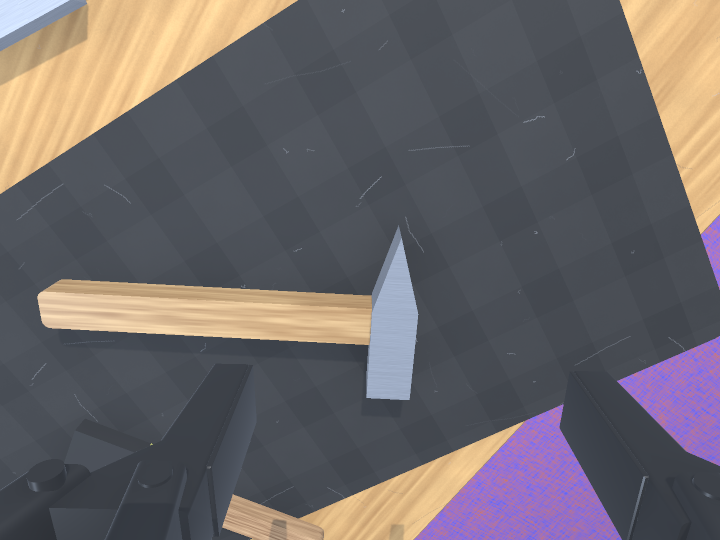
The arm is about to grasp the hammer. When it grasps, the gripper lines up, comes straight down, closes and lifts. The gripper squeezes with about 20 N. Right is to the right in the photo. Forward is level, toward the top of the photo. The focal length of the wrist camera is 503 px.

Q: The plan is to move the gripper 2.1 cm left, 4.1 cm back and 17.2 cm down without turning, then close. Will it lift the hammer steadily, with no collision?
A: No.
